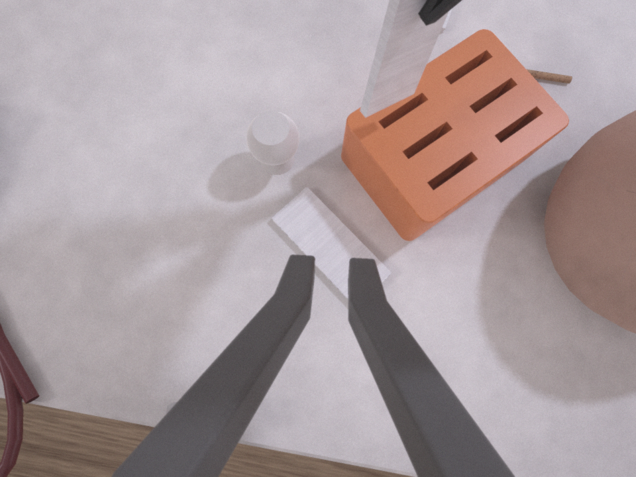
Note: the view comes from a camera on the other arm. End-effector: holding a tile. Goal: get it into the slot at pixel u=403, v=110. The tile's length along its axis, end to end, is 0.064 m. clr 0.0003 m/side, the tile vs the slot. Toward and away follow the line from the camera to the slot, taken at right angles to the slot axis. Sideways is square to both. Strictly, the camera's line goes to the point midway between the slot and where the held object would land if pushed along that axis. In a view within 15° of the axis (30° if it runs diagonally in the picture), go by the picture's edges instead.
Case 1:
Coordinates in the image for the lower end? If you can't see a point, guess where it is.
[387, 102]
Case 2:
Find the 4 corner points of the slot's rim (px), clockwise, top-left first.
[378, 121], [422, 92], [428, 99], [384, 129]
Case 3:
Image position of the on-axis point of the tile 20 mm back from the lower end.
[399, 66]
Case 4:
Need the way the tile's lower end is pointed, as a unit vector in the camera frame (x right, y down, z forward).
[-0.08, 0.38, 0.92]
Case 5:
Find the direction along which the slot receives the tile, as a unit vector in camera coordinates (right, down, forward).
[-0.01, 0.21, 0.98]
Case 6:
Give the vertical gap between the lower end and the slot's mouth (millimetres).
19
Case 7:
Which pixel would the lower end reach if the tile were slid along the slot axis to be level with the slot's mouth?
[380, 124]
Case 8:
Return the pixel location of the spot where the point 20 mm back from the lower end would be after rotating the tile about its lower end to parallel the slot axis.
[396, 73]
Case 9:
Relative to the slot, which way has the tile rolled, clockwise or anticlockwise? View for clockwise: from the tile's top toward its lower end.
clockwise
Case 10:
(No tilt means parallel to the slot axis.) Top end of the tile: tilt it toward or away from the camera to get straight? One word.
toward
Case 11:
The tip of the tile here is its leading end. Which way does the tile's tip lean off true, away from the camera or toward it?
Toward
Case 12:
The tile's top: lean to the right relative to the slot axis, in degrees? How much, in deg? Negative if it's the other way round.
0.5
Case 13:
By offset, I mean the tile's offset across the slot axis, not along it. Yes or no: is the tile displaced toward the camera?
Yes
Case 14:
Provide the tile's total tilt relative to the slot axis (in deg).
10.8
